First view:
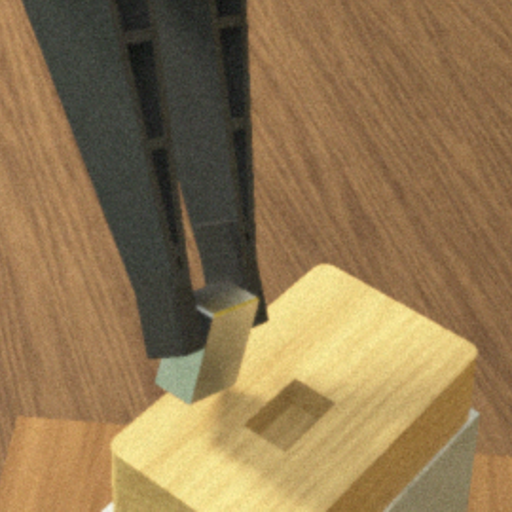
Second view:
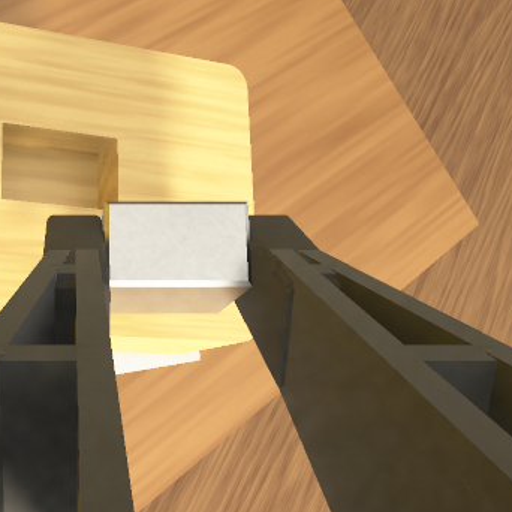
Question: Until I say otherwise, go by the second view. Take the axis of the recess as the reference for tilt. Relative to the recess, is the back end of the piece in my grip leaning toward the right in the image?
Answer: No
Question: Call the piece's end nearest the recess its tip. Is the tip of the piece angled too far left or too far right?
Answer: Too far right
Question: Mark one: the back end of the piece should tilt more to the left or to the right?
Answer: right
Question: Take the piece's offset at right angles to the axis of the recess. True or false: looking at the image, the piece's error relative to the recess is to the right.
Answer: True
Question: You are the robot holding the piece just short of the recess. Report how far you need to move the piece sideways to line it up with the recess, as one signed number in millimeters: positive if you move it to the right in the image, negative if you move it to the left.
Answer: -14 mm
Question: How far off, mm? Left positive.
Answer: -14 mm
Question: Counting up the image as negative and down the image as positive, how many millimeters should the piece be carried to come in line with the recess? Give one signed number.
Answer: -20 mm
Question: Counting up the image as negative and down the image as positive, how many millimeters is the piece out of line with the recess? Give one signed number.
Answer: +20 mm
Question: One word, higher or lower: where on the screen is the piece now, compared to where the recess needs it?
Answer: lower
